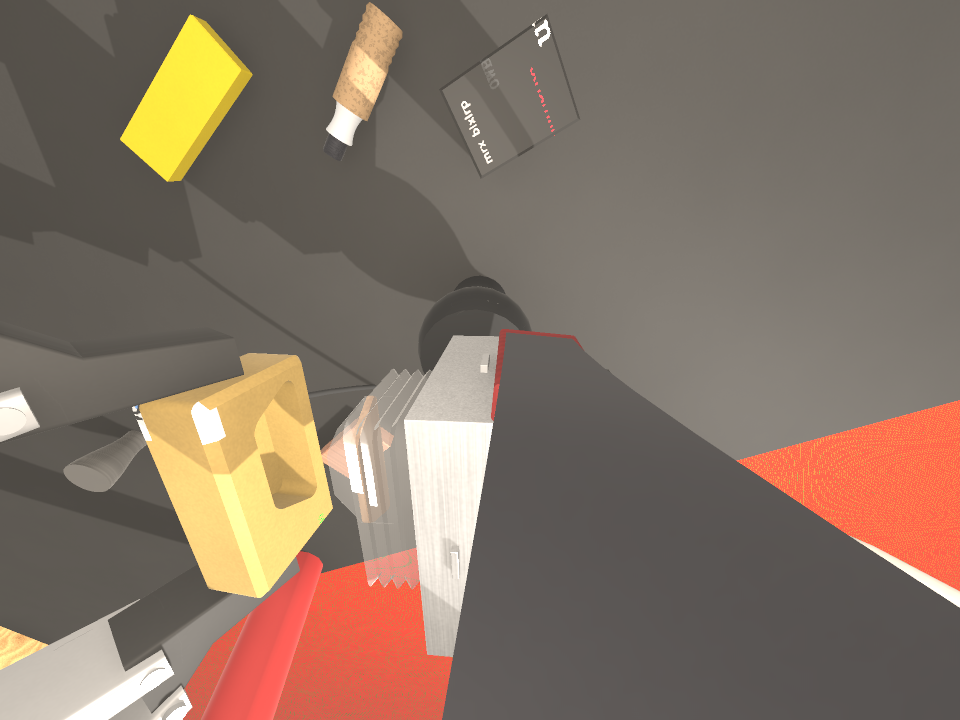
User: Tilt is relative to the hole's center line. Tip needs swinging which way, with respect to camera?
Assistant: Away from the camera.
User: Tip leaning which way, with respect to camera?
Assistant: Toward the camera.
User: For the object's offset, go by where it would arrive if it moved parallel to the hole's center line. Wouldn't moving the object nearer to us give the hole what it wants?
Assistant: No
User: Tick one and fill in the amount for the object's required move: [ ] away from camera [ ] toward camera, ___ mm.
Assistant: Away from camera, 2.4 mm
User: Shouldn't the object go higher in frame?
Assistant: Yes
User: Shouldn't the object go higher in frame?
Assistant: Yes
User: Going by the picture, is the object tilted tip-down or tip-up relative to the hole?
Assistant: tip-down
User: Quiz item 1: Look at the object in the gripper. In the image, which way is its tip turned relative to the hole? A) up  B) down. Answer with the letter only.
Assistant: B
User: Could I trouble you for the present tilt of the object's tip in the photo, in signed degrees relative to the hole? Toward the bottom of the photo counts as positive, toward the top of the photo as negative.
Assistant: +3°
